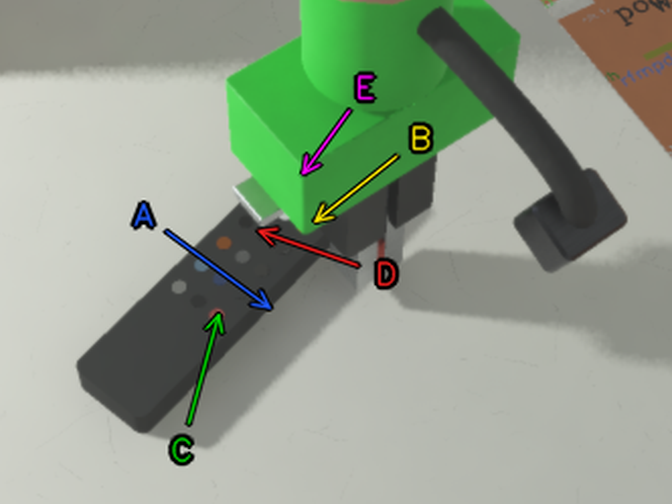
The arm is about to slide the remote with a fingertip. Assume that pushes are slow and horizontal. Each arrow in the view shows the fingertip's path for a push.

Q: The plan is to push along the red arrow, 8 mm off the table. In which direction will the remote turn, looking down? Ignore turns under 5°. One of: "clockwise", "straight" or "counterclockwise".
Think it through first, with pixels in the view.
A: The push goes from (357, 265) to (259, 231).
In the view, it goes mostly left.
The center of mass is at (226, 282).
The push's line passes above the center of mass.
Pushing left, above the center of mass, turns it counterclockwise.
Answer: counterclockwise
